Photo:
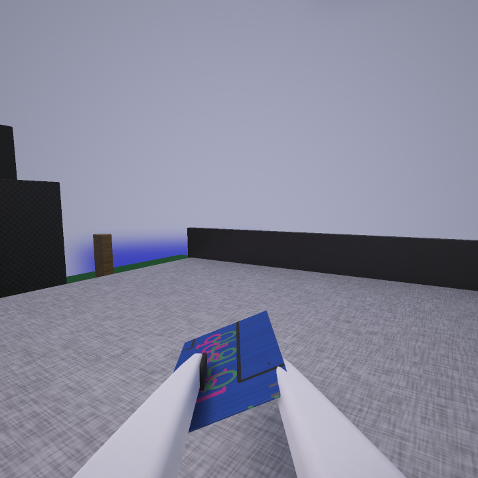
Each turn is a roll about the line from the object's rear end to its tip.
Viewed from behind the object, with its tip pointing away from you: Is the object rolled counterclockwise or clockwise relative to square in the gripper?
Counterclockwise
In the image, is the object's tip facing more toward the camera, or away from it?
Away
